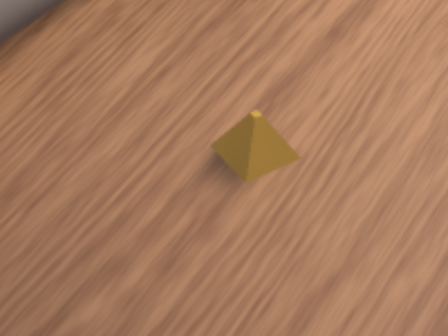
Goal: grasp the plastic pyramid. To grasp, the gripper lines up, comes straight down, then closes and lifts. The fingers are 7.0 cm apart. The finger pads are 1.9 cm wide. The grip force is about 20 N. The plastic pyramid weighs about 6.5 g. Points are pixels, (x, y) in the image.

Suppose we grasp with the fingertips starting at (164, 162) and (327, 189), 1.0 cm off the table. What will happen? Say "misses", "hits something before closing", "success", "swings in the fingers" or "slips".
misses
